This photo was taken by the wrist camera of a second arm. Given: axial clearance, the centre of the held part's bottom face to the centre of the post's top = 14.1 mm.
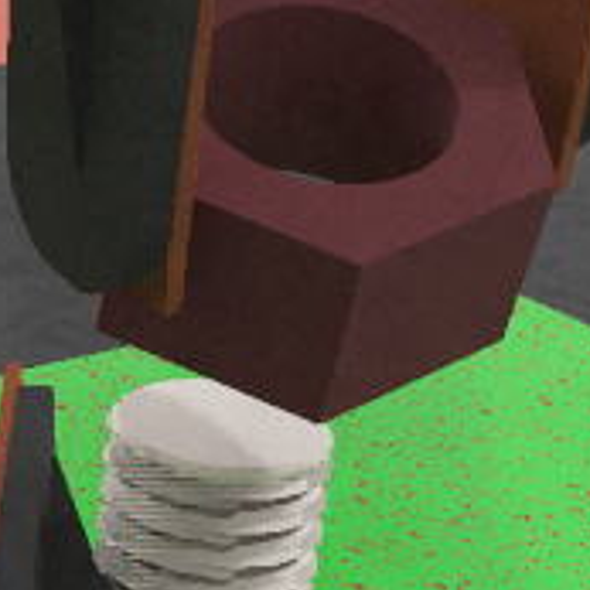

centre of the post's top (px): [222, 421]
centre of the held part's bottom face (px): [286, 255]
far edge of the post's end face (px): [228, 381]
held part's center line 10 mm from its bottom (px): [314, 137]
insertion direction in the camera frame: [-0.10, 0.91, 0.41]
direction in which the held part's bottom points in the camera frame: [-0.12, 0.66, 0.74]
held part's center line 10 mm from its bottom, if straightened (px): [307, 104]
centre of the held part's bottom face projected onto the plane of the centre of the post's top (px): [259, 453]
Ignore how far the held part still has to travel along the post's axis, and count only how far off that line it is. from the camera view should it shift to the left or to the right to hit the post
to the left
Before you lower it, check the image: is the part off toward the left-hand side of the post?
No
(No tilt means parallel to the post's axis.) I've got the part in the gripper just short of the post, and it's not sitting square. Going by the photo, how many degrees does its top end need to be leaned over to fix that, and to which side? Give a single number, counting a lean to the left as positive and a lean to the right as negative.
4°
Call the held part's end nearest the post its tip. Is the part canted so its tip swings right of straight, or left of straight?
Left
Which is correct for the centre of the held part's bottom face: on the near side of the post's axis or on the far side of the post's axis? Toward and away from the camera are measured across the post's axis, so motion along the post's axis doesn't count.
near side
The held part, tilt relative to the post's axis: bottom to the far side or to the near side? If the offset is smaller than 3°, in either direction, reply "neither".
far side
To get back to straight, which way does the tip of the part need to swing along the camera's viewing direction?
Toward the camera
